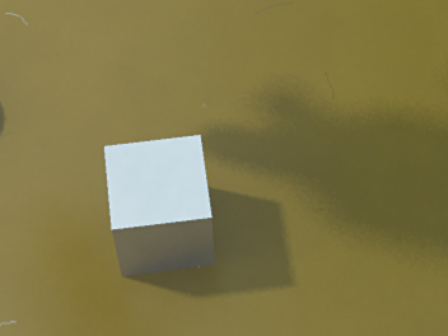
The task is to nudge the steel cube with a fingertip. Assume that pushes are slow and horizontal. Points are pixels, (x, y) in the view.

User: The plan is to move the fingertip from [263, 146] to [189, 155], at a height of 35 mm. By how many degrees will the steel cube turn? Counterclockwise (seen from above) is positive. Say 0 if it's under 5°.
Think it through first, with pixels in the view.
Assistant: In the view, it goes mostly left.
The center of mass is at [160, 206]. Projected to the push's height, it's at [158, 189].
The push's line passes above the center of mass.
Pushing left, above the center of mass, turns it counterclockwise.
Answer: 20
